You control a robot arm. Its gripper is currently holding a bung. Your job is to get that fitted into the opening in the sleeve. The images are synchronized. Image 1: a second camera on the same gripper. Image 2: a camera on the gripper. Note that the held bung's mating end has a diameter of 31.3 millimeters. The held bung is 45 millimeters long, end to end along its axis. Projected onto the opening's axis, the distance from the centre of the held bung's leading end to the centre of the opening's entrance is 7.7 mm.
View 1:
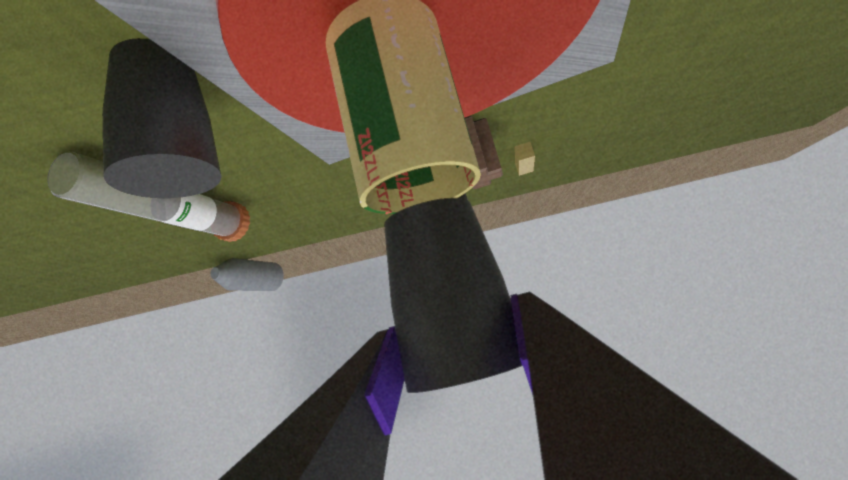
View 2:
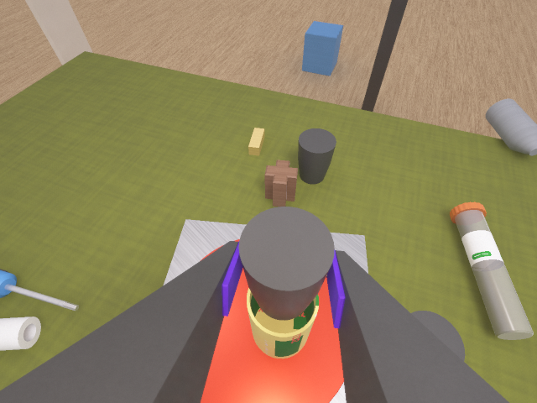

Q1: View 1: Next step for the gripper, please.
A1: It's lined up and straight, so slide it straight in.
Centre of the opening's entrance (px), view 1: (420, 190)
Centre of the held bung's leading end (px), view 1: (427, 215)
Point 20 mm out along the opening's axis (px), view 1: (437, 257)
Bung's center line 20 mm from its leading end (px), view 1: (445, 283)
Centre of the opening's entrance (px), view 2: (282, 298)
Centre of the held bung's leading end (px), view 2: (282, 292)
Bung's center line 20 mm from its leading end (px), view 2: (284, 274)
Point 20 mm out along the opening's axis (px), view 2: (284, 282)
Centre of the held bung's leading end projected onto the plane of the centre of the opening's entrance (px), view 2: (282, 298)
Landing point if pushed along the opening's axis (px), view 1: (421, 190)

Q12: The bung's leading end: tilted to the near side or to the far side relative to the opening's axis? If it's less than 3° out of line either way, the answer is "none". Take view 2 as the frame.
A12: none
